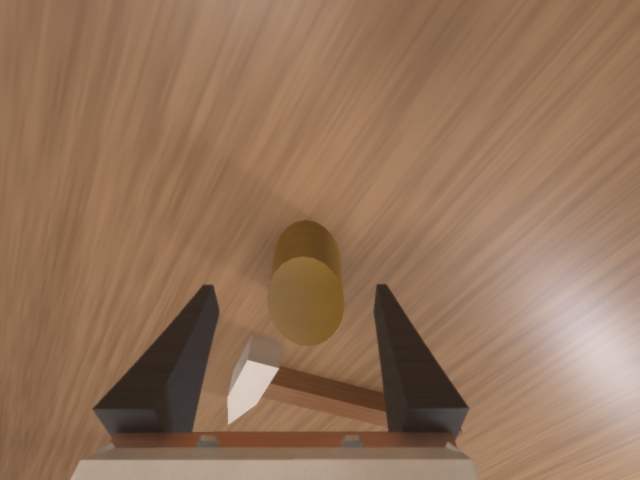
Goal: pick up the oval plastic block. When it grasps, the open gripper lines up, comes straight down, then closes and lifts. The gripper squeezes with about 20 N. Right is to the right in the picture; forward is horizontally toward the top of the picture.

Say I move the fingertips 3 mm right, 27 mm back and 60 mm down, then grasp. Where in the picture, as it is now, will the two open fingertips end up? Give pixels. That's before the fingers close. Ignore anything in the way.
(253, 255) and (362, 255)

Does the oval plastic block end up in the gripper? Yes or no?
Yes

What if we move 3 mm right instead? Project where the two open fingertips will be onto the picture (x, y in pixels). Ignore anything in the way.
(223, 298) and (382, 297)

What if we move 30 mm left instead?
(138, 298) and (296, 297)
